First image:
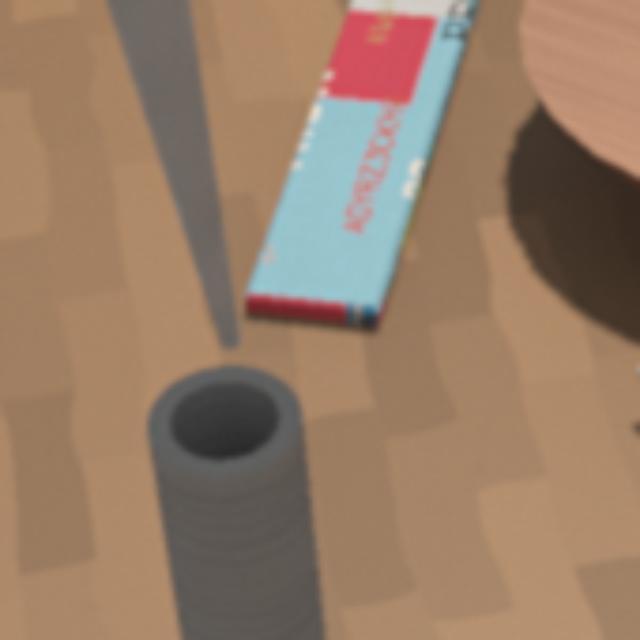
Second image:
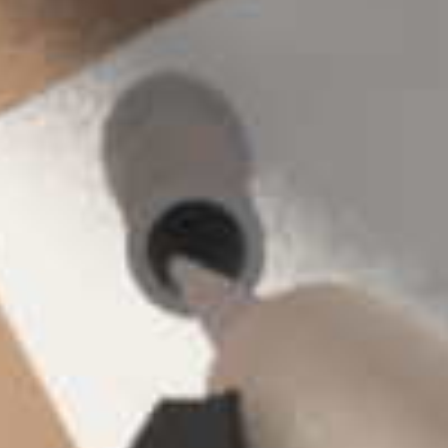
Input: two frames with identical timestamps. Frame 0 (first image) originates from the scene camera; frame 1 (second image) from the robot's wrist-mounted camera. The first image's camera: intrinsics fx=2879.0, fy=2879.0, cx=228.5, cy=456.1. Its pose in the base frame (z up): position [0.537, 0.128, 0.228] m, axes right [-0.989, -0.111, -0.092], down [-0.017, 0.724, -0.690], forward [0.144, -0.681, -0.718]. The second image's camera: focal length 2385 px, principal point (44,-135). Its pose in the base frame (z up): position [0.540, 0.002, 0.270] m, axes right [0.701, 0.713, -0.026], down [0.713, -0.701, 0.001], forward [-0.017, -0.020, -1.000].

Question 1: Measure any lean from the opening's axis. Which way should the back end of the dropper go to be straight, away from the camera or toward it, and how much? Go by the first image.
Away from the camera, 5 degrees.
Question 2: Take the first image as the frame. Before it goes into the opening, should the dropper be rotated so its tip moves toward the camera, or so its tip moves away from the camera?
It should be rotated so its tip moves toward the camera.
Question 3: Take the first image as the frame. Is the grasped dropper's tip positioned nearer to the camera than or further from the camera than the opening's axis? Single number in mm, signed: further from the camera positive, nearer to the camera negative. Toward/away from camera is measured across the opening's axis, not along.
1.1
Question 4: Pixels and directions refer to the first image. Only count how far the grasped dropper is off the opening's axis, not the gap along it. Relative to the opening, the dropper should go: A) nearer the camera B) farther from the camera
A
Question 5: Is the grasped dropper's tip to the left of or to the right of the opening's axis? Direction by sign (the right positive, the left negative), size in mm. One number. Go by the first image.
1.1
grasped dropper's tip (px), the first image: (230,341)
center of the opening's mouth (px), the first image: (224,420)
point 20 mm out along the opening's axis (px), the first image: (196,209)
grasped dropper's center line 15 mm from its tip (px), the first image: (195,194)
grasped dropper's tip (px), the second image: (179,266)
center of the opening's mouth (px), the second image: (196,249)
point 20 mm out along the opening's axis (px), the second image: (207,295)
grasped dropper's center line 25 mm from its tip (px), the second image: (232,317)
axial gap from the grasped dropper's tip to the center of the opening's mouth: 6.6 mm
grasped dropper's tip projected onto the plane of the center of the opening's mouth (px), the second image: (176,252)
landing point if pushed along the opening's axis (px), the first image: (239,407)
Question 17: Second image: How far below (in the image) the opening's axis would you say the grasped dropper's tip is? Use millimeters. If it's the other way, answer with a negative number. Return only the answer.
0.3
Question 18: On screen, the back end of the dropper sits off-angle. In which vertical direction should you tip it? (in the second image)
Down
